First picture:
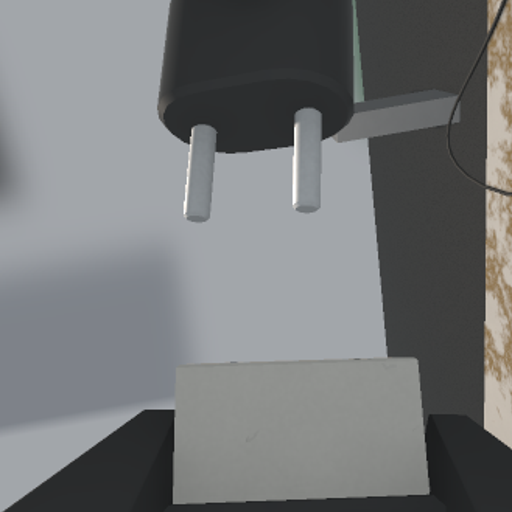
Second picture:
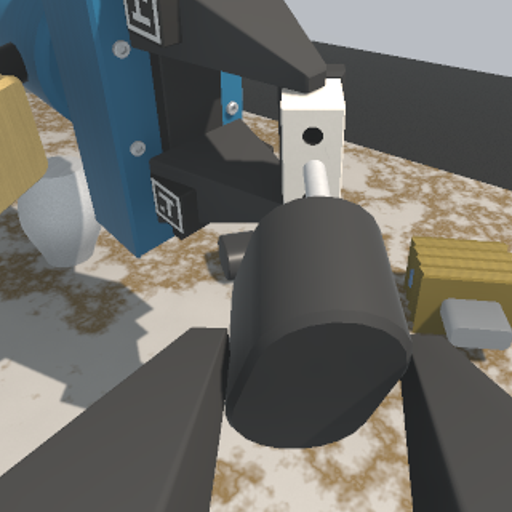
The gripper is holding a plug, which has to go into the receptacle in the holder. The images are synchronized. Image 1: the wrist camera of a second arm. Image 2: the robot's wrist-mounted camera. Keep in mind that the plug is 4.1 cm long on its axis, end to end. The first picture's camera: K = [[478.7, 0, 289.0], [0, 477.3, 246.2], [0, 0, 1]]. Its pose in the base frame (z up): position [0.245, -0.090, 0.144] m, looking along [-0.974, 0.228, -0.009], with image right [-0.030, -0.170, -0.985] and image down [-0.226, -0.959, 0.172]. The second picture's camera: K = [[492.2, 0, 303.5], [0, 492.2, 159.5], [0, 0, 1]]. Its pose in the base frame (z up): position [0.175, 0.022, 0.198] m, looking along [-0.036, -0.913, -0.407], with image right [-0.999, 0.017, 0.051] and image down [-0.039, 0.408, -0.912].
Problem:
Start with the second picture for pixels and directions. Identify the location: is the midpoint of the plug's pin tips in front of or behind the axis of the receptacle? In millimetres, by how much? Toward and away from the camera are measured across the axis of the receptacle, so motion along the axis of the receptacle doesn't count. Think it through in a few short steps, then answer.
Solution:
The second picture: tip at (298, 203), receptacle at (312, 169)
The first picture: tip at (249, 214), receptacle at (295, 360)
Let g be the gap along the axis, d the offset away from the second picture's camera, and s the offset to the right in the second picture
s ≈ -3.4 mm
In the second picture it looks 6.9 mm out along the axis: 0.55 g + 0.84 d + 0.02 s = 6.9
In the first picture it looks 23.1 mm out along the axis: 1.0 g + 0.01 s = 23.1
Solving: g = 23.1 mm, d = -6.9 mm
Answer: 6.9 mm in front
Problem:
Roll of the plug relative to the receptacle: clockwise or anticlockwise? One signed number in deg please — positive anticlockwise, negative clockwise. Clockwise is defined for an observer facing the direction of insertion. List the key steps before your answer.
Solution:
Across its tip, its midline runs from (288, 201) to (307, 205)
Matched to the receptacle, that would run from (288, 203) to (308, 202)
So it's rolled about 19° clockwise
Answer: -19
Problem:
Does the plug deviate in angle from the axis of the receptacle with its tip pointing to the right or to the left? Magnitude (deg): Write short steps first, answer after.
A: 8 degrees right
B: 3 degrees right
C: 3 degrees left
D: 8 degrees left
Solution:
Tip at (298, 203)
30 mm back along its center line: (309, 328)
If it were straight, that would be at (298, 321)
The difference has a component of 11.4 px to the right
At about 6.47 px/mm, that's 11.4 / 6.47 = 1.8 mm
Its rear end leans asin(1.8 / 30) = 3° that way, so its tip points to the left
Answer: C
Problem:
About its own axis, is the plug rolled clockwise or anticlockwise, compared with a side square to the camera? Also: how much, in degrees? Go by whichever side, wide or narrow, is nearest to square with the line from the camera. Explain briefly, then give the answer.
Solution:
Across its tip, its midline runs from (288, 201) to (307, 205)
Square to the camera, that would run from (288, 204) to (308, 202)
So it's rolled about 23° clockwise
Answer: 23 degrees clockwise
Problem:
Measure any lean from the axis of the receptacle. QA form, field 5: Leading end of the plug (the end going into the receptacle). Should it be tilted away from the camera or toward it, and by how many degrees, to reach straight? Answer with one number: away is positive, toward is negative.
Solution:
3°
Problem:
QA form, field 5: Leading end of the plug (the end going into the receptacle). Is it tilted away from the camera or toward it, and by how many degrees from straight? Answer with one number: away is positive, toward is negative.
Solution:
-3°
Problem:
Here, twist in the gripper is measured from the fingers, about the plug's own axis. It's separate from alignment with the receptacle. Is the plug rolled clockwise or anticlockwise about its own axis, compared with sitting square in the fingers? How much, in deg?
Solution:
19 degrees clockwise
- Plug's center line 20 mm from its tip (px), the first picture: (255, 105)
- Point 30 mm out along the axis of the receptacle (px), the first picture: (289, 181)
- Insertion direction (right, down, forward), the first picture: [0.03, 0.97, -0.23]
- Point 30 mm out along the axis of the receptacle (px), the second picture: (315, 251)
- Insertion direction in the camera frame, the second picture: [-0.01, -0.53, 0.85]
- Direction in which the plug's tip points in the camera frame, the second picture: [-0.07, -0.58, 0.81]
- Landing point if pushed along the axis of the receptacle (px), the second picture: (298, 146)
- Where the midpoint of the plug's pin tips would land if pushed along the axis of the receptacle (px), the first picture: (251, 362)
